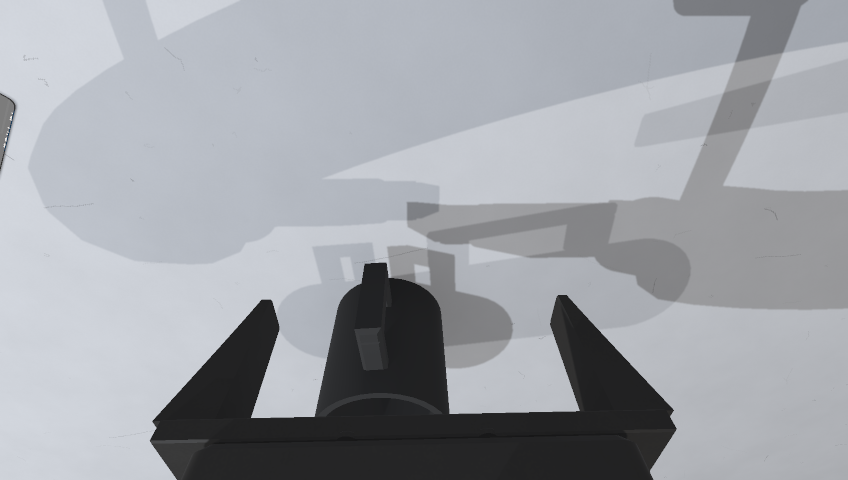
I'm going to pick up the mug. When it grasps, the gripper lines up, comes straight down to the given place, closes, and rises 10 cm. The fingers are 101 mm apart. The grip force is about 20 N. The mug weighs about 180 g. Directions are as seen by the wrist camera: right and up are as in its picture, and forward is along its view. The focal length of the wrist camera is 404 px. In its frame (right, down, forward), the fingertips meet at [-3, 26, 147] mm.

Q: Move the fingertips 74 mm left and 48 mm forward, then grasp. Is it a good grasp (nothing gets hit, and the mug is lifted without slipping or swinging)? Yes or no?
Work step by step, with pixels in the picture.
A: Open fingertips: [158, 294] and [369, 291]
Their height above the table: 46 mm
Way in: a finger hits the mug at [365, 334].
Answer: No
